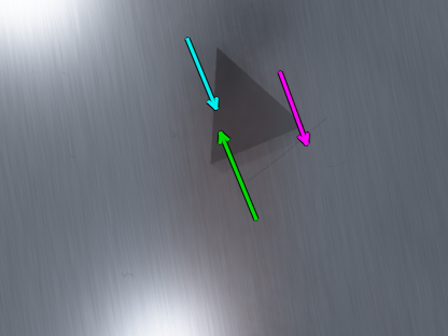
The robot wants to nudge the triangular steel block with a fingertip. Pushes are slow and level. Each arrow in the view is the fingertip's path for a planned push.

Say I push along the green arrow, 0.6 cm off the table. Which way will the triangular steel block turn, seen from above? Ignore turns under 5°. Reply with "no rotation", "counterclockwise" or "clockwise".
clockwise
